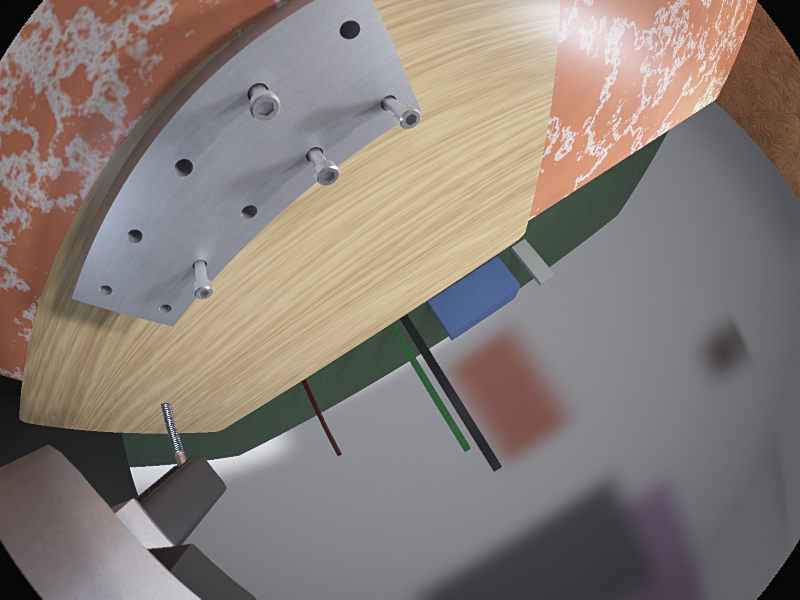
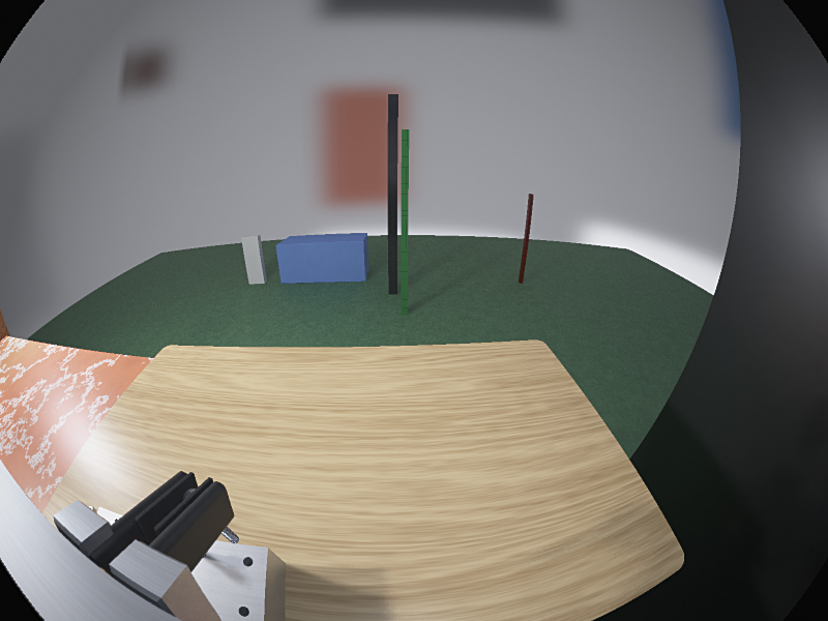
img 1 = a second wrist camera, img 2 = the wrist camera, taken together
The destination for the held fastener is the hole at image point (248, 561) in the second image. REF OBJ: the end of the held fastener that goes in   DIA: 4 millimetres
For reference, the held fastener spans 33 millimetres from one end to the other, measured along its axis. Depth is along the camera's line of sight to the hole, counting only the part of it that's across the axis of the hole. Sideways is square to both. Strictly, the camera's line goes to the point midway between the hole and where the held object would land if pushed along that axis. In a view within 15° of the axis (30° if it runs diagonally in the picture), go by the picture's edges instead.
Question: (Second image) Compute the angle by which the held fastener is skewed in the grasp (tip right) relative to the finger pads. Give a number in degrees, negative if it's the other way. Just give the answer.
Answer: 0
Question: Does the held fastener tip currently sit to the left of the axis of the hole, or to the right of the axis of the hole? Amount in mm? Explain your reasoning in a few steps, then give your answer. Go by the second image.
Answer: Tip at (234, 539), hole at (248, 561)
Gap along the axis ≈ 33.4 mm
Pushed straight in, it lands at (266, 565)
Its miss has a component of 18.9 px right
Scale that way ≈ 2.01 px/mm
Offset = 18.9 / 2.01 = 9.4 mm
Answer: Right, 9.4 mm
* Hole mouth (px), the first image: (165, 308)
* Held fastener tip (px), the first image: (165, 404)
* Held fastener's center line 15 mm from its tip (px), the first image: (176, 446)
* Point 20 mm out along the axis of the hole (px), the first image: (171, 356)
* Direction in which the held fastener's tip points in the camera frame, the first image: [-0.49, -0.78, 0.38]
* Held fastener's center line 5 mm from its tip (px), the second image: (229, 534)
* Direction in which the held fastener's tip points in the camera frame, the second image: [-0.01, 0.90, 0.45]
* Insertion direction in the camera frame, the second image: [-0.01, 0.90, 0.45]
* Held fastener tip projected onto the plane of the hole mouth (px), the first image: (153, 321)
